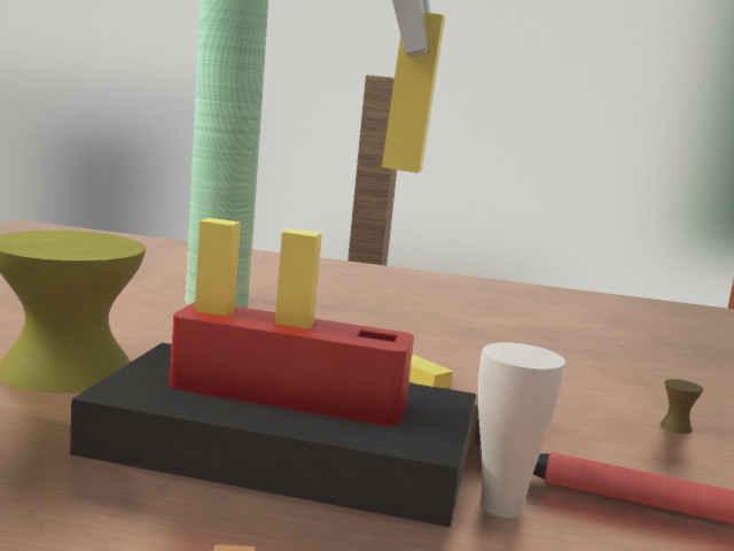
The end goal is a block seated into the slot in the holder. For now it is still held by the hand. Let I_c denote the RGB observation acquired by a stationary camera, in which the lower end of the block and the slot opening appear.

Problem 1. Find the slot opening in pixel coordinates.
(377, 335)

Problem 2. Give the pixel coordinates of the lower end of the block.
(401, 169)

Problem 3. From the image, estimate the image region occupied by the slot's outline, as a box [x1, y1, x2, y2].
[356, 329, 397, 341]

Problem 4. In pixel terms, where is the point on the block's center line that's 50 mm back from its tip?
(419, 53)

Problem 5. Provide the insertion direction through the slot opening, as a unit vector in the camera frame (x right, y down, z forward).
[-0.10, 0.97, 0.22]

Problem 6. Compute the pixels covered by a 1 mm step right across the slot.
2.2

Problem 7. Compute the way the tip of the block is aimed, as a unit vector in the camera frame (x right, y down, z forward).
[-0.14, 0.96, 0.23]

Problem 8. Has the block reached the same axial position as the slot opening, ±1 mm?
No

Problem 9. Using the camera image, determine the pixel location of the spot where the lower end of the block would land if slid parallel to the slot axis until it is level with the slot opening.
(383, 338)

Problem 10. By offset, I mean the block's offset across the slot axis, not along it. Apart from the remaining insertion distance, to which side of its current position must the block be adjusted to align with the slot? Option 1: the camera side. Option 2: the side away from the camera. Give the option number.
2

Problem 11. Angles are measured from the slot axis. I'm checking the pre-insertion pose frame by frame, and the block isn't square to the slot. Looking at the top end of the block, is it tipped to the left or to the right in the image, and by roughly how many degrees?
To the right, about 2°

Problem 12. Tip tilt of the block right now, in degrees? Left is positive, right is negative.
+2°
